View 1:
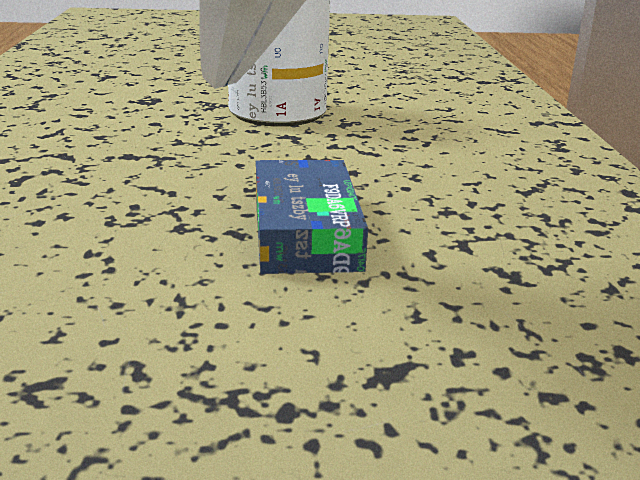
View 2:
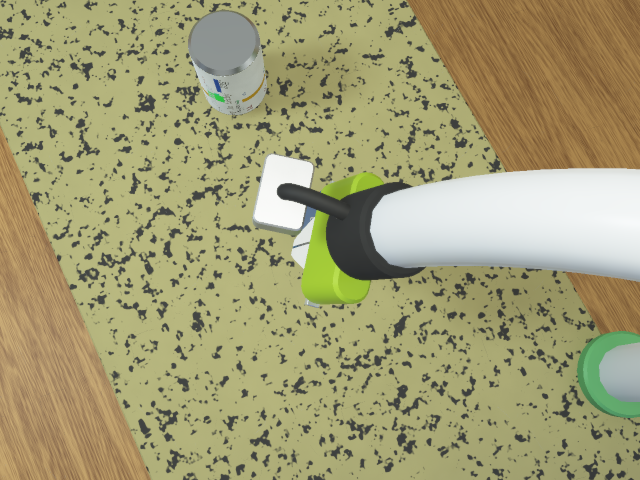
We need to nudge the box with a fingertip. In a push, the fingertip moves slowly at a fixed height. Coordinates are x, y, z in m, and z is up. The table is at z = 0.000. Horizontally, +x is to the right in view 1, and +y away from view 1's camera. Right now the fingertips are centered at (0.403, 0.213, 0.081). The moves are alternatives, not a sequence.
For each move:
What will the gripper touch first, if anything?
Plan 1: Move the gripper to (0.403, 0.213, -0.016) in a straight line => The box
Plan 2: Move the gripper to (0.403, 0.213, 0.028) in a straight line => Nothing
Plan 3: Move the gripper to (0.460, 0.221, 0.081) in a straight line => Nothing
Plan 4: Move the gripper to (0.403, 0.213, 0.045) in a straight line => Nothing
